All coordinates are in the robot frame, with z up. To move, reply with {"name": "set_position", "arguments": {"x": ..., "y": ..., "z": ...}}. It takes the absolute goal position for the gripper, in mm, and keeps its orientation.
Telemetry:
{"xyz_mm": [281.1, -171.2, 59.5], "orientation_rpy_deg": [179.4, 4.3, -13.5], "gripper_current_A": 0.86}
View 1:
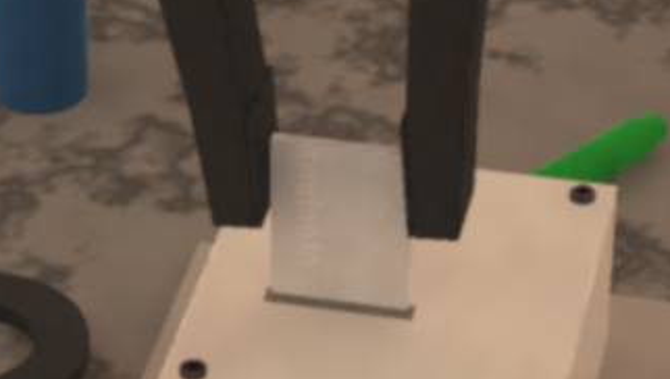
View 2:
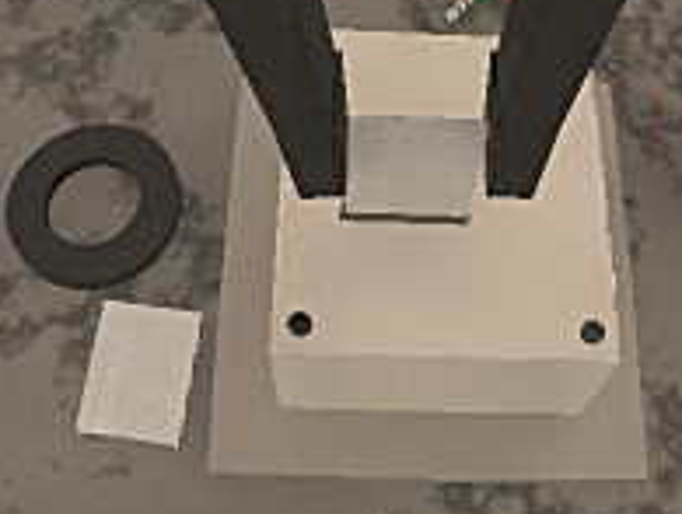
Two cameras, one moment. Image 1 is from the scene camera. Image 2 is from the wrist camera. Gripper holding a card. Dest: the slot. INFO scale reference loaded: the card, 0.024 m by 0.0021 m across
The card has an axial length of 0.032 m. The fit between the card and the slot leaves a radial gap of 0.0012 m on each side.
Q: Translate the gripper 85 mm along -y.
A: {"name": "set_position", "arguments": {"x": 281.1, "y": -256.2, "z": 59.5}}
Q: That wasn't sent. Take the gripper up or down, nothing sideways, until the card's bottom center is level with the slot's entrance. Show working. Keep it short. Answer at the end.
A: Now at [281.1, -171.2, 59.5]
Move by [0.0, 0.0, -1.1]
x: 281.1 + 0.0 = 281.1
y: -171.2 + 0.0 = -171.2
z: 59.5 - 1.1 = 58.4
Answer: {"name": "set_position", "arguments": {"x": 281.1, "y": -171.2, "z": 58.4}}
